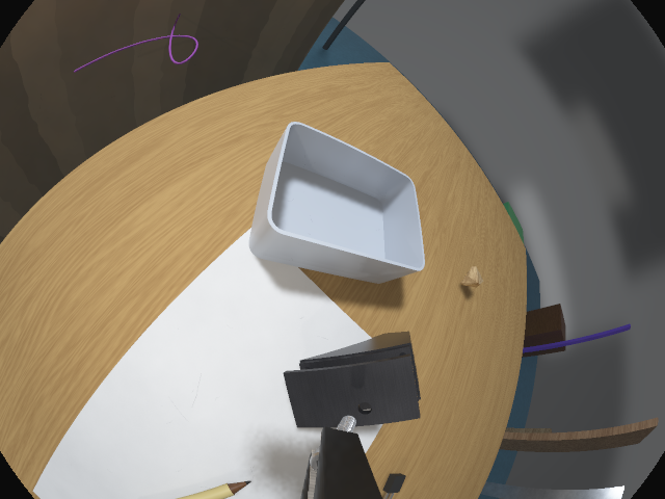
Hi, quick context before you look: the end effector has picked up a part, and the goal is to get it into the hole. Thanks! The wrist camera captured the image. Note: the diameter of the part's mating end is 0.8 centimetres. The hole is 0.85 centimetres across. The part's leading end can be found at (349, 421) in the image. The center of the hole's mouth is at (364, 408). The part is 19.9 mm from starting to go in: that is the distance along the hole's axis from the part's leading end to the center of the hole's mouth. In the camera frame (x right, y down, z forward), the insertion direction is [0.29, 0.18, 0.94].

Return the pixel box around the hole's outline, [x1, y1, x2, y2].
[357, 402, 371, 414]
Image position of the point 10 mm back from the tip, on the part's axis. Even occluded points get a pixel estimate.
(344, 429)
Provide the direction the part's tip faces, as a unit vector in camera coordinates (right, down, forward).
[0.27, 0.24, 0.93]
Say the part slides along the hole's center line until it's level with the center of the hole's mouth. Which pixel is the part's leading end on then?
(356, 406)
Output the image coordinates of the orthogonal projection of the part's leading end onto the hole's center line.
(358, 424)
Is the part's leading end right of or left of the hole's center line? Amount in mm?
5.1 mm left
